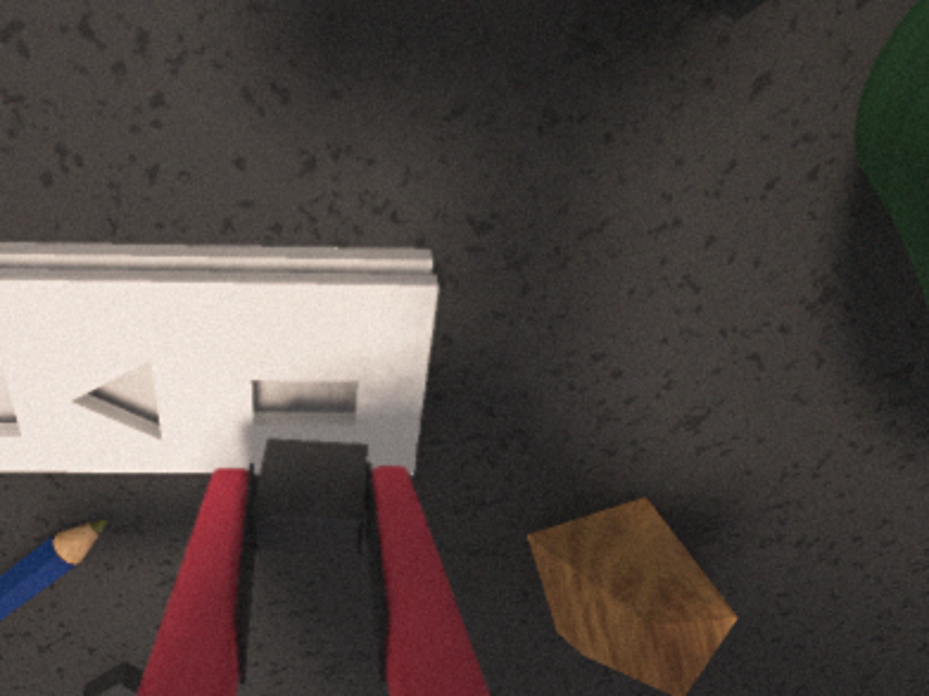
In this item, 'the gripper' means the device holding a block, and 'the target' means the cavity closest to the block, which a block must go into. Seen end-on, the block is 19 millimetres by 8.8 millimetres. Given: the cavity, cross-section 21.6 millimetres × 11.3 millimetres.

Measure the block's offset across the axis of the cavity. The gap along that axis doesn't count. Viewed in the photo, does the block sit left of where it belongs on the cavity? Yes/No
No
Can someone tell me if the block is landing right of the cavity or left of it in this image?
It's landing right of it.
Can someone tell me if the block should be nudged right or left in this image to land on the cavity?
It should be nudged left.
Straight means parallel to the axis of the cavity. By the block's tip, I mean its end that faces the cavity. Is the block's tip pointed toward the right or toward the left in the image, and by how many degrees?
Toward the right, 6°
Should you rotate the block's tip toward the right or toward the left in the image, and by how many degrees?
Toward the left, 6°
